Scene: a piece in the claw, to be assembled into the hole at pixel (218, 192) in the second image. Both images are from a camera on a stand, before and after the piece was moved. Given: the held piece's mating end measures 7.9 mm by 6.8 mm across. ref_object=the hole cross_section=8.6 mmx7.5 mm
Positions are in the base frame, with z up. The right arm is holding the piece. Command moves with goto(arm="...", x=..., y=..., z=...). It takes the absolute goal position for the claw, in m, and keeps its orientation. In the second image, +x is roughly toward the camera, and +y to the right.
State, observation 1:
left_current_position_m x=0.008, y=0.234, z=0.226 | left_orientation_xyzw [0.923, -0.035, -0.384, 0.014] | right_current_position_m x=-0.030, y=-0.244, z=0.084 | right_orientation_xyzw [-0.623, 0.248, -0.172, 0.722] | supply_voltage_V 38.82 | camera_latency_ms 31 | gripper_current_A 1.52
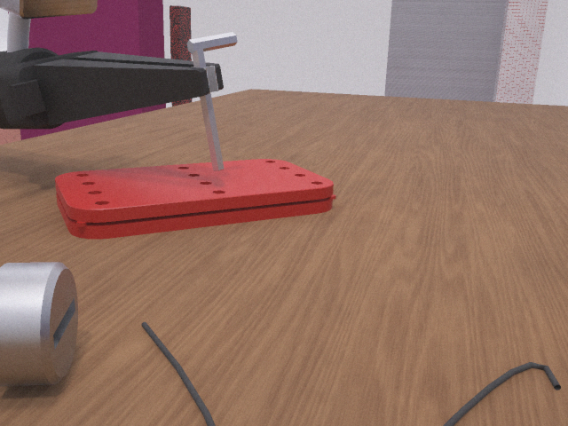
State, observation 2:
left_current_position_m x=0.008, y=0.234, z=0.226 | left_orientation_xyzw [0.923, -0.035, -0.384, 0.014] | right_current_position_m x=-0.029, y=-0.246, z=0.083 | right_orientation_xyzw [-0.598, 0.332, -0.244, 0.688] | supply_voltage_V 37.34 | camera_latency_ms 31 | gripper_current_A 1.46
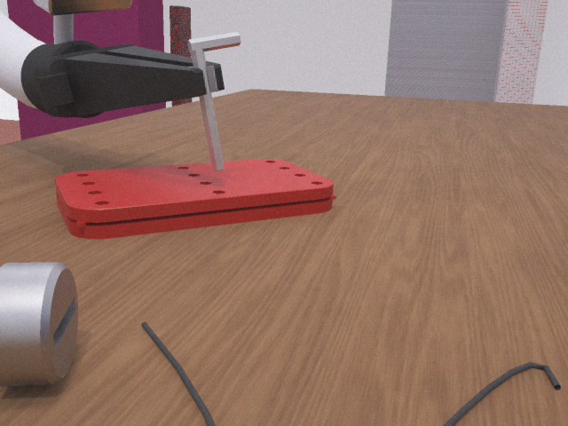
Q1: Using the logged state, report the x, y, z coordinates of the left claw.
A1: x=0.008, y=0.234, z=0.226

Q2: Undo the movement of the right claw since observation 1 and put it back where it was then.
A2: goto(arm="right", x=-0.030, y=-0.244, z=0.084)

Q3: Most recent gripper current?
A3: 1.46 A
